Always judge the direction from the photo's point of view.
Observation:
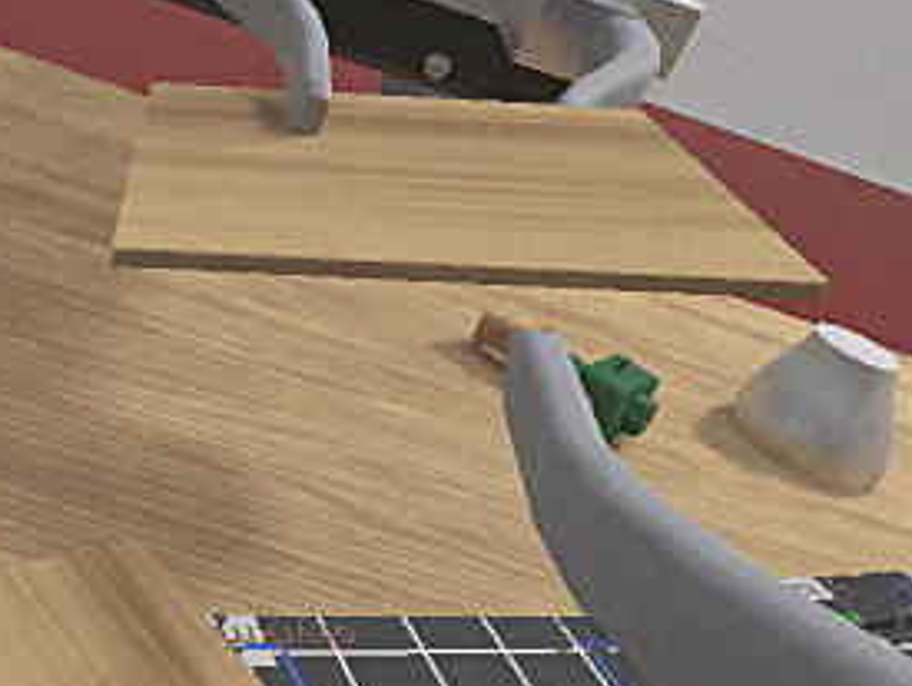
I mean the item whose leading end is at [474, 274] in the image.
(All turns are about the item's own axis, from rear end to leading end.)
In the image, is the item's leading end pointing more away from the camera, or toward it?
Toward
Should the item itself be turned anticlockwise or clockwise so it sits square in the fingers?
Clockwise
